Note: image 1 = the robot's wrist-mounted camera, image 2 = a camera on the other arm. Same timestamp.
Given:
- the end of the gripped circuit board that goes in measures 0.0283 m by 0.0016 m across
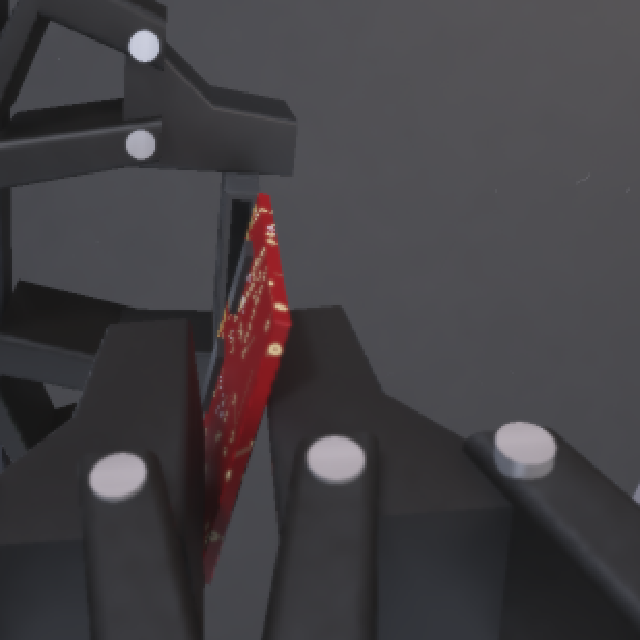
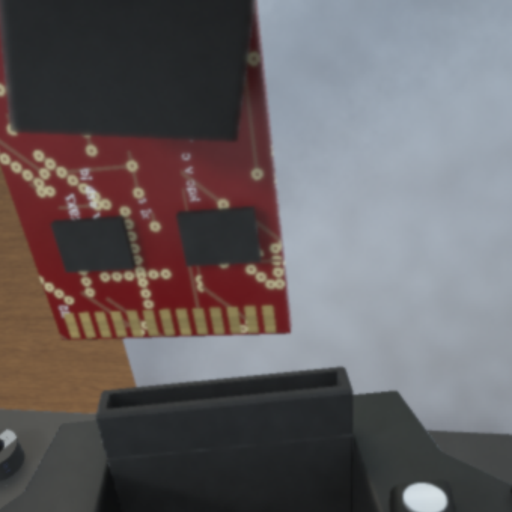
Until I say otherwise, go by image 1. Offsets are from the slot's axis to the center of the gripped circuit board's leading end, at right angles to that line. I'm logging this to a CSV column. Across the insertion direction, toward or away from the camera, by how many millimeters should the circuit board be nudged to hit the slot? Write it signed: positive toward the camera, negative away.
-5
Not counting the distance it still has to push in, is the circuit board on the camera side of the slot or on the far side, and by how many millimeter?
On the camera side, 5 mm.
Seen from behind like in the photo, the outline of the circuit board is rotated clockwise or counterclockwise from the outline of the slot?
clockwise
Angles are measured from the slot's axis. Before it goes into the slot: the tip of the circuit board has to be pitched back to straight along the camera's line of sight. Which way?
Toward the lens
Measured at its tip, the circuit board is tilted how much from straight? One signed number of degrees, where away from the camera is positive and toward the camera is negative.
+3°
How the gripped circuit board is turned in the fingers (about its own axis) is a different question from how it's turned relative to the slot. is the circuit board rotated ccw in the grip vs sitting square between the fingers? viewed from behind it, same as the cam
no
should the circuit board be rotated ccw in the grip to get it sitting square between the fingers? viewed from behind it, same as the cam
yes
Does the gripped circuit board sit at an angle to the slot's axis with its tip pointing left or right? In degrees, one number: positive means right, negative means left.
1
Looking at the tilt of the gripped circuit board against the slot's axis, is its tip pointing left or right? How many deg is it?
right, 1°
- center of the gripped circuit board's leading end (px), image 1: [237, 285]
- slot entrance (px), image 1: [235, 290]
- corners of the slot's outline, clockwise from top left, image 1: [232, 199], [252, 200], [238, 375], [219, 374]
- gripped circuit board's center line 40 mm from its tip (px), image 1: [240, 436]
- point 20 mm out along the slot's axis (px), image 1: [239, 353]
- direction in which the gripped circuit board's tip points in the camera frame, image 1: [0.01, -0.25, 0.97]
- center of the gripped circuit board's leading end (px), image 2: [173, 334]
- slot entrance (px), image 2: [223, 389]
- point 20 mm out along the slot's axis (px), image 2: [204, 247]
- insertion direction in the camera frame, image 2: [0.10, 0.86, 0.51]
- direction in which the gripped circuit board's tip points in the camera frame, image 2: [0.14, 0.84, 0.52]
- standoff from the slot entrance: 9 mm
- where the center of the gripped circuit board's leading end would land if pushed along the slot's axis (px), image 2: [184, 395]
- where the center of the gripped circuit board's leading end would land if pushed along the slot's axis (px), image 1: [236, 260]
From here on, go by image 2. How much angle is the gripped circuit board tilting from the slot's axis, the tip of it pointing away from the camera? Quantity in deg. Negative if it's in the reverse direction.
1
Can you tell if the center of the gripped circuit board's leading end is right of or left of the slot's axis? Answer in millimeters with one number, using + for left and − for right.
5
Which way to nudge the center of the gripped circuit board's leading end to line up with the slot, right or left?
right
